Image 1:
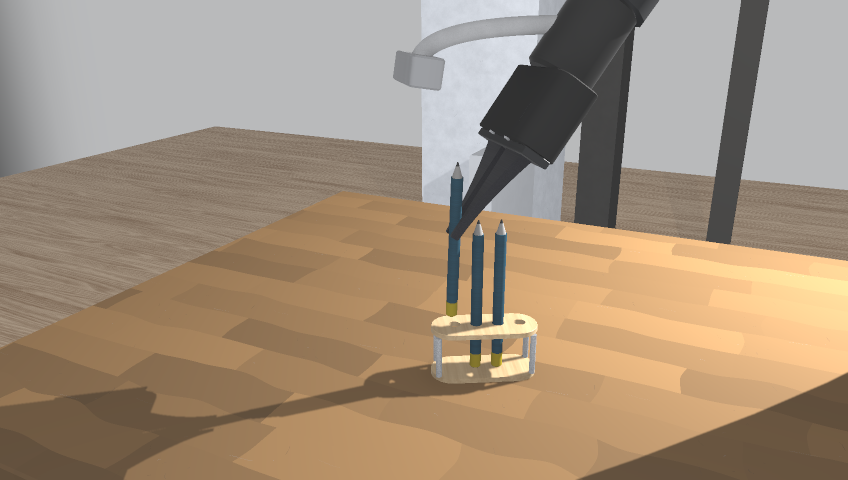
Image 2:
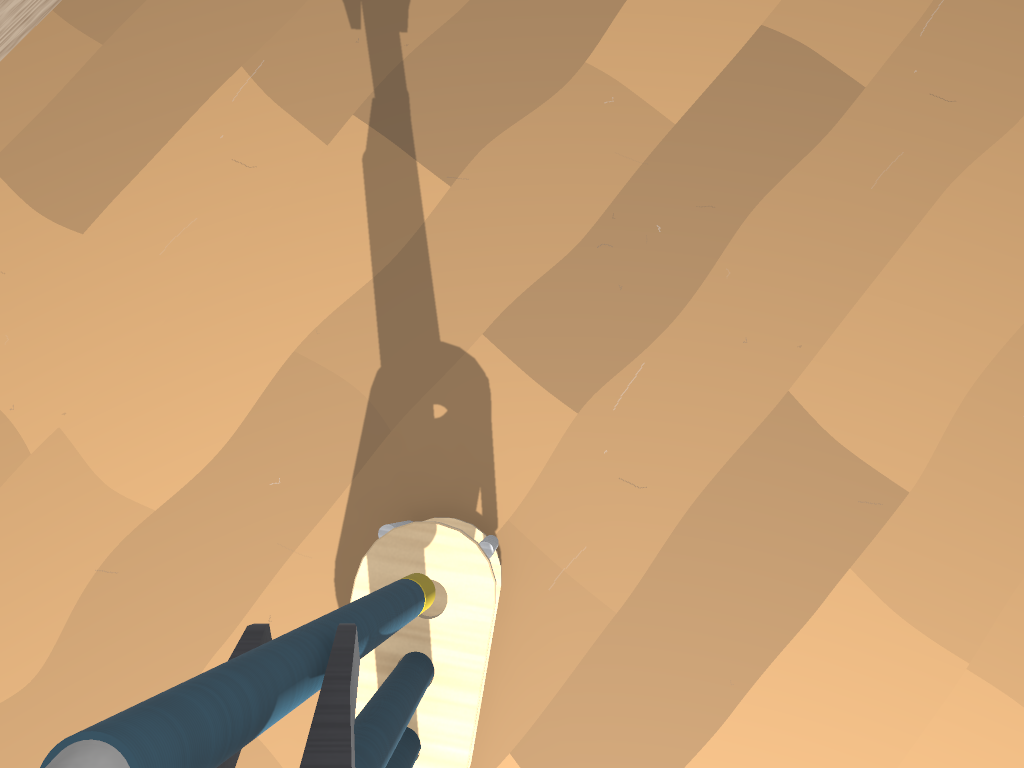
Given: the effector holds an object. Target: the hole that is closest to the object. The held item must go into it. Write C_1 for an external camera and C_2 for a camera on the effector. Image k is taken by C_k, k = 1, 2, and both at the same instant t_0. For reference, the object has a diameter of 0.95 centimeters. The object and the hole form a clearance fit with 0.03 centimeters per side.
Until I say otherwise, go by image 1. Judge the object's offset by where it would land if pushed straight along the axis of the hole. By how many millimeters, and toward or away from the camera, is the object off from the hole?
2 mm toward the camera.
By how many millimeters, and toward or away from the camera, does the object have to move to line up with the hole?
2 mm away from the camera.
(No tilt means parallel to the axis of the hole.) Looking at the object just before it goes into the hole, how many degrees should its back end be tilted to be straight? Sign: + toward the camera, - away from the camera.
-4°
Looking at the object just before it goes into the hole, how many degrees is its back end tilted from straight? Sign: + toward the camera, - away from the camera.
+4°
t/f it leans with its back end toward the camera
true
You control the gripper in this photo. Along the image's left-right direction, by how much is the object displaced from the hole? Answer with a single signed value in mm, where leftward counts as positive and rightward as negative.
+3 mm
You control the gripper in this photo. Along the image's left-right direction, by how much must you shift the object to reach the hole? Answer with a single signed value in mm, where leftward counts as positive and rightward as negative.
-3 mm
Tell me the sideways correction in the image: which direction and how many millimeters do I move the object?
Right, 3 mm
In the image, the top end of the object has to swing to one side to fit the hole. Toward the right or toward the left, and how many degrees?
Toward the left, 2°
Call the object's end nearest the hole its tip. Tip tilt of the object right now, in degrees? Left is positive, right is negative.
+2°
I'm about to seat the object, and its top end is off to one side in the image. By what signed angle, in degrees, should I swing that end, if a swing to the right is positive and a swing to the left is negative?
-2°
